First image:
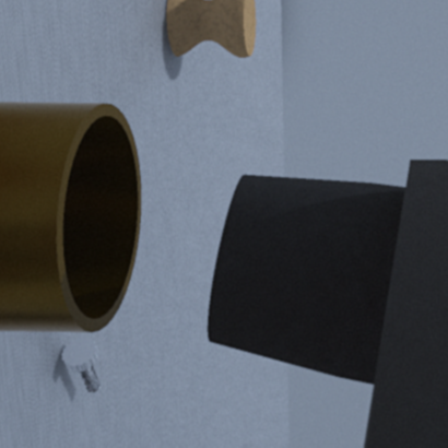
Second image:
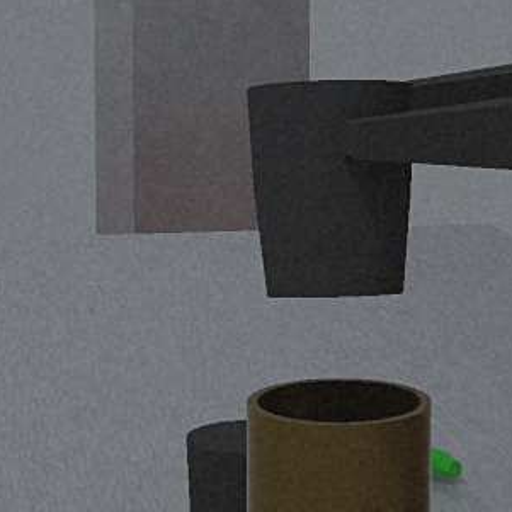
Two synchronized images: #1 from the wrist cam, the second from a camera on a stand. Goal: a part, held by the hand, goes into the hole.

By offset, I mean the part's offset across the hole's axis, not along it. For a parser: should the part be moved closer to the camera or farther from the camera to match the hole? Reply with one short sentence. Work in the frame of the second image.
It should be moved closer to the camera.
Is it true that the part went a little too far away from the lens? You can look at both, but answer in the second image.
Yes
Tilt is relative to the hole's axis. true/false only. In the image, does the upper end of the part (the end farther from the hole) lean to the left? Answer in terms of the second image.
true
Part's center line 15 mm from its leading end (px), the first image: [317, 271]
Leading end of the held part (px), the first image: [228, 256]
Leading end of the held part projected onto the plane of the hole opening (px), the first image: [107, 255]
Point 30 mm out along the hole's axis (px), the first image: [287, 217]
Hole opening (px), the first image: [105, 215]
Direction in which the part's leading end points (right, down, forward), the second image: [0.03, 1.00, -0.07]
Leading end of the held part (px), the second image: [335, 294]
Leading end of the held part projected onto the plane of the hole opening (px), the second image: [335, 392]
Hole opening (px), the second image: [339, 400]
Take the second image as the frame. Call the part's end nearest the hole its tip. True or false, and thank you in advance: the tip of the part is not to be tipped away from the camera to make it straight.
False
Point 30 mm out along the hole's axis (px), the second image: [339, 253]
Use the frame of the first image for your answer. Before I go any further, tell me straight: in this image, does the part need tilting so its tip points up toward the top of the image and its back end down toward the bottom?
No
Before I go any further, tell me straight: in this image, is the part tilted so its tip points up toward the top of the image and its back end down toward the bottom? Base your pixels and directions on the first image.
Yes
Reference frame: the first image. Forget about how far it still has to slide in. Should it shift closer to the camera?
Yes
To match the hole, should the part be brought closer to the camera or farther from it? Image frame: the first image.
Closer
